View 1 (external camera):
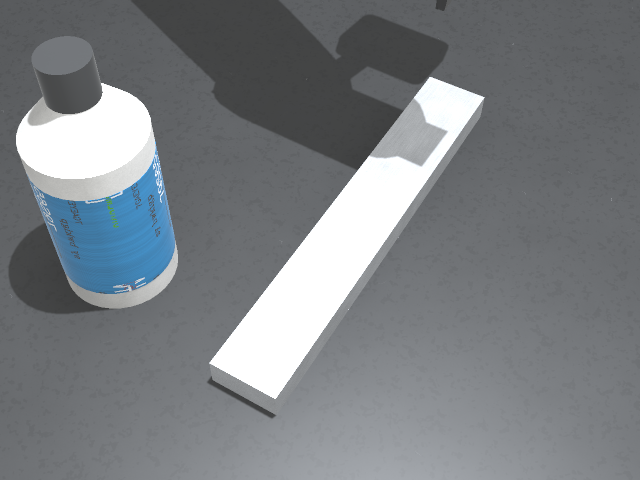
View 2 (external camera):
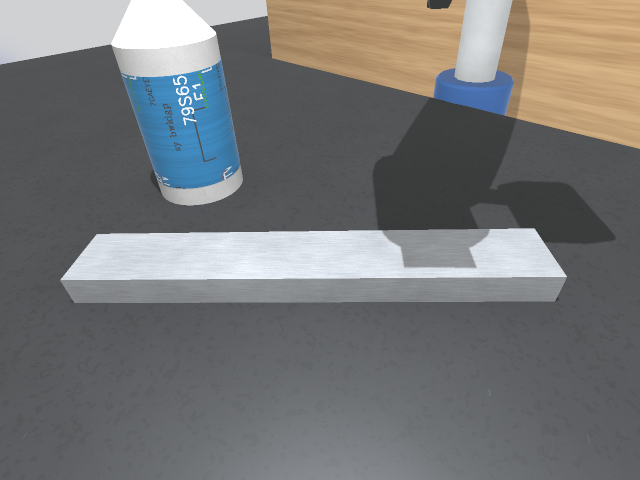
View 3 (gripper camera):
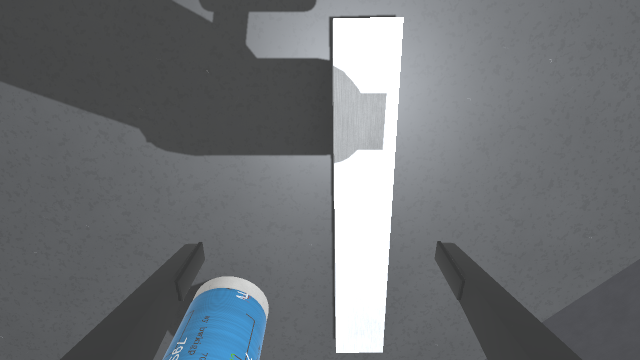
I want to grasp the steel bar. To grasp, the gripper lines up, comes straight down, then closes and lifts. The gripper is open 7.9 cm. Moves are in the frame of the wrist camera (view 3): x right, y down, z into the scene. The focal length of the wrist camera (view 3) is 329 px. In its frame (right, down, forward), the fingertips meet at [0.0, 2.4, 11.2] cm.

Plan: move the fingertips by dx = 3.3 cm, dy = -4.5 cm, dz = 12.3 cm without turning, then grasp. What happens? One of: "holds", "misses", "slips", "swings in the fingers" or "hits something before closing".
swings in the fingers
